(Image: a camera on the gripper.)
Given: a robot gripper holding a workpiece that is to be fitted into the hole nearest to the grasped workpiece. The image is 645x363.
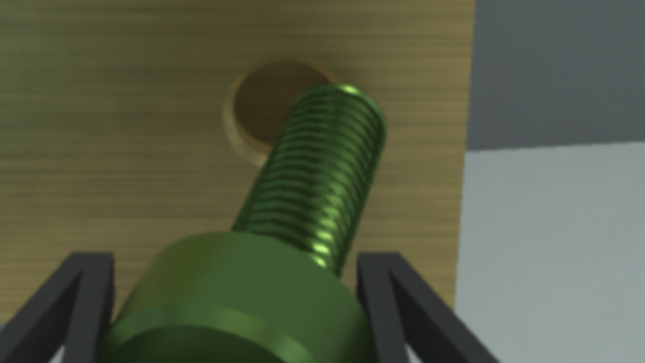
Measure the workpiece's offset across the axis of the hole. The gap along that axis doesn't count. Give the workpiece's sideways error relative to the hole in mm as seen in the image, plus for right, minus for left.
+6 mm

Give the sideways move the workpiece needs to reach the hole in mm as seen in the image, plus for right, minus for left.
-6 mm

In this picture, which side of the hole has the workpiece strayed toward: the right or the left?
It has strayed toward the right.

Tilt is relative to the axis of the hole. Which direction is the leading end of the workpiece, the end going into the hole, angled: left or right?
right

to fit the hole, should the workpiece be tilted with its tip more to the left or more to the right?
left

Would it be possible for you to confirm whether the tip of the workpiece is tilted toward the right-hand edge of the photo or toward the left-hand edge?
It is tilted toward the right-hand edge.

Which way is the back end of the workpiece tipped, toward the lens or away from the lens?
Away from the lens

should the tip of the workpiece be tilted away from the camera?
yes

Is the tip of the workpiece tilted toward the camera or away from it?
toward
